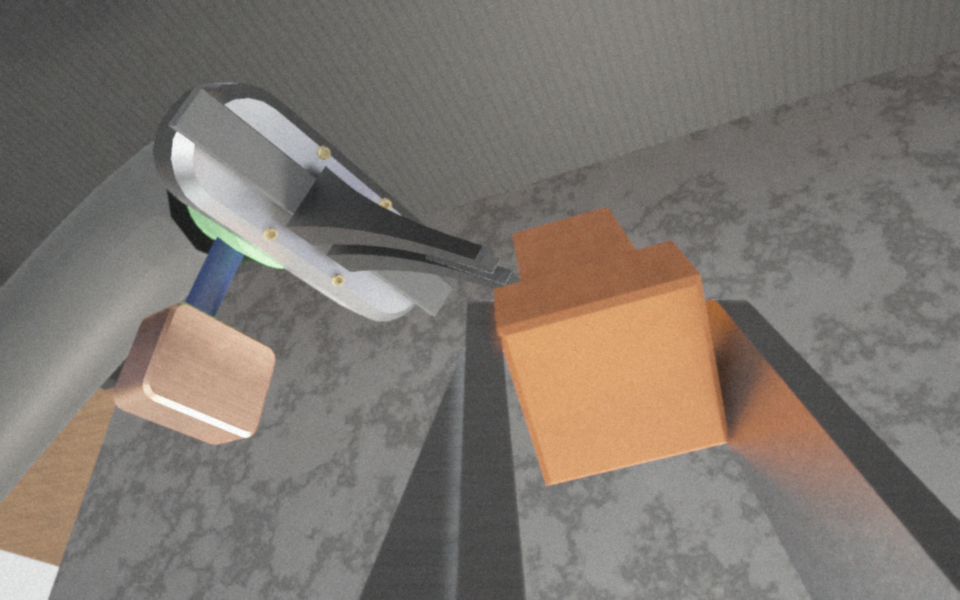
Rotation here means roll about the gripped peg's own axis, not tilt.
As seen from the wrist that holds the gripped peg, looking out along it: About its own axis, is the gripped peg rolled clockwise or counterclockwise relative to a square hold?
Counterclockwise
